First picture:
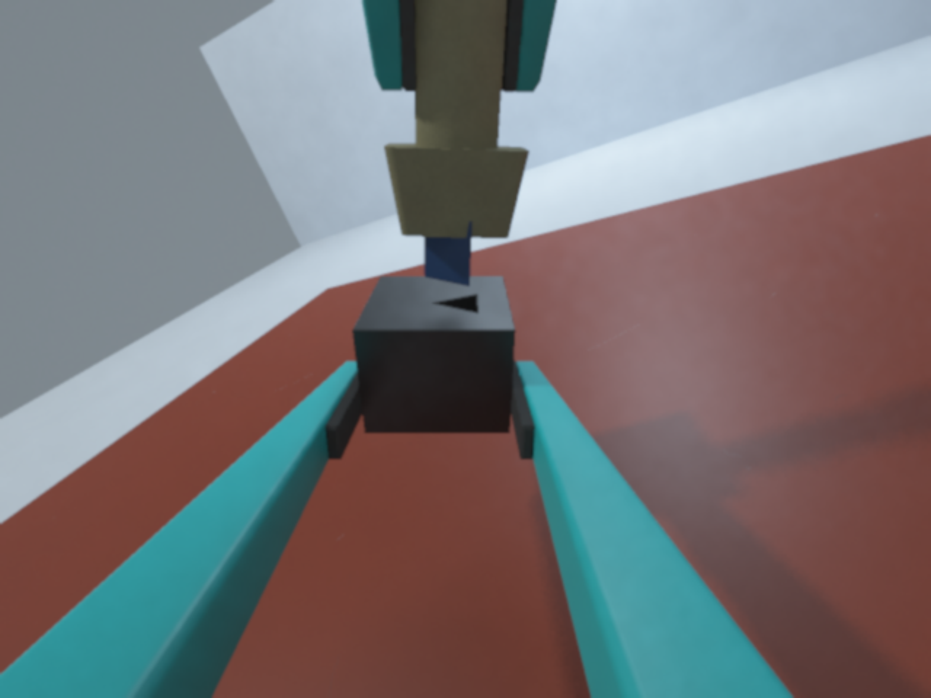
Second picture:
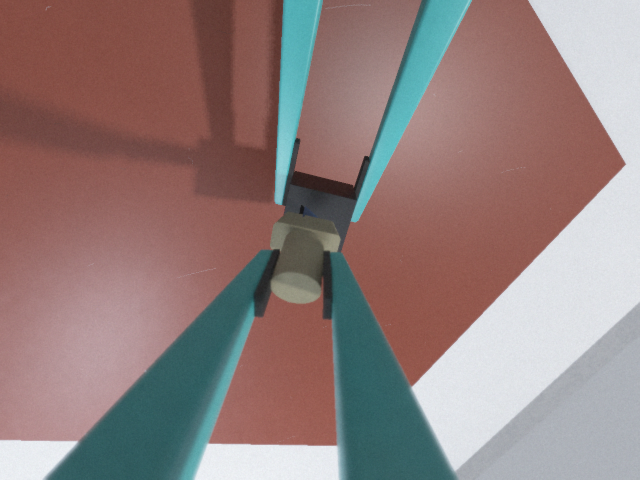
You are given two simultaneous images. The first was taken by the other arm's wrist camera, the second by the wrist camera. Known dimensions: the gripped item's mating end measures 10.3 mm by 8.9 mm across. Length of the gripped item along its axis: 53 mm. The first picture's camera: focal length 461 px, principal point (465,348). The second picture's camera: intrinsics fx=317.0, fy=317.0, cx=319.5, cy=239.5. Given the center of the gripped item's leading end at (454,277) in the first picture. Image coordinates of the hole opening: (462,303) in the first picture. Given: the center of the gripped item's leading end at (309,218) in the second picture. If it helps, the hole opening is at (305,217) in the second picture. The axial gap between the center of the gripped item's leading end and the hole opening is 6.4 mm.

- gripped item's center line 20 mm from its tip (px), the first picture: (456,171)
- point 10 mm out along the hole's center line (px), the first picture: (462,256)
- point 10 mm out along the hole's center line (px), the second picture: (304,226)
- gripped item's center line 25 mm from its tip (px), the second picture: (304,243)
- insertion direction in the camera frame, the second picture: [0.01, -0.44, 0.90]
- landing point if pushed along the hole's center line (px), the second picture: (310,212)
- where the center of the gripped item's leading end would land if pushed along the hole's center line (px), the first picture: (454,307)
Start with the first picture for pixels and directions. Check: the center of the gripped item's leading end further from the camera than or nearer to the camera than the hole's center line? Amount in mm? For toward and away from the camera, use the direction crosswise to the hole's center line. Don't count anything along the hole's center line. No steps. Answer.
nearer, 2.6 mm
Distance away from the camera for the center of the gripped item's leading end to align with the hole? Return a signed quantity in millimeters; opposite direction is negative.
2.6
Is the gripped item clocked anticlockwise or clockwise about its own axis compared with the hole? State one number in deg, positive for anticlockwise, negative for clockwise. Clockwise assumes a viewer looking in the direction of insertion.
1.5
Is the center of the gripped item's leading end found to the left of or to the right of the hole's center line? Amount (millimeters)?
left, 1.6 mm
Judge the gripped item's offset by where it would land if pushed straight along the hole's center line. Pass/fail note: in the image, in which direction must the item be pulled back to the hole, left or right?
Right
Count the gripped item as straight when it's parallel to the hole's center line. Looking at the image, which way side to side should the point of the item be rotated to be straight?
Right
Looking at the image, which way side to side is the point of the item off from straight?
Left
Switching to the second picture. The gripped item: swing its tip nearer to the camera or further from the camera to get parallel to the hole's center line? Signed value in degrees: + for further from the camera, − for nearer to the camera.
-0.4
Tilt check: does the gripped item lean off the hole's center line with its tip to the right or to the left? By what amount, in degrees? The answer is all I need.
right, 1.8°
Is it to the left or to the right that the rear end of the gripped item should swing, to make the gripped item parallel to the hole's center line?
right
